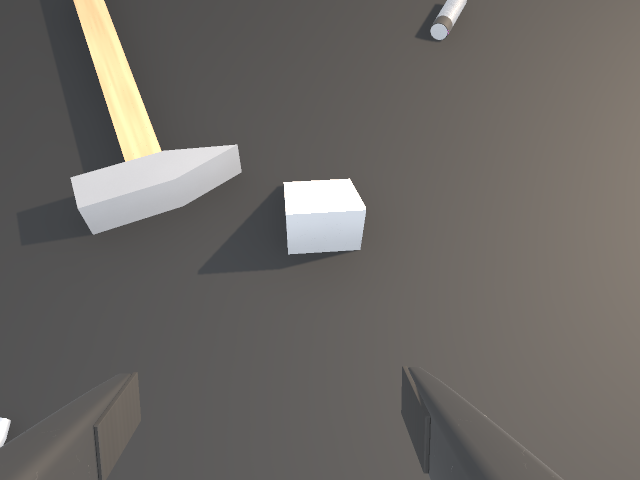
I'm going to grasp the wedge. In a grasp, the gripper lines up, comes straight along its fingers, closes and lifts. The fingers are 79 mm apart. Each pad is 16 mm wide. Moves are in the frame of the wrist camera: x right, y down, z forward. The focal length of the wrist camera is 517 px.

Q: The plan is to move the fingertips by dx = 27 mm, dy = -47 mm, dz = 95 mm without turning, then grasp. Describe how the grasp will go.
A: The fingers miss it, and close on air.

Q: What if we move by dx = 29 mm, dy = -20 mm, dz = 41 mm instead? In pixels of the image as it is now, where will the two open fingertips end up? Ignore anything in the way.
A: [252, 310] and [458, 306]

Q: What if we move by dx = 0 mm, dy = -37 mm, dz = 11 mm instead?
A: [151, 269] and [396, 265]

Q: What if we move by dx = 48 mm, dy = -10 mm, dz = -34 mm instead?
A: [295, 395] and [624, 387]

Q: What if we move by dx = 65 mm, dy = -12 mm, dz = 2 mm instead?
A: [355, 355] and [610, 350]

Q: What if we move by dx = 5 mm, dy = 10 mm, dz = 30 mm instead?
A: [182, 397] and [401, 392]

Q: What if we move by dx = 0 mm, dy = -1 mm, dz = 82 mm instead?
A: [202, 339] and [373, 335]
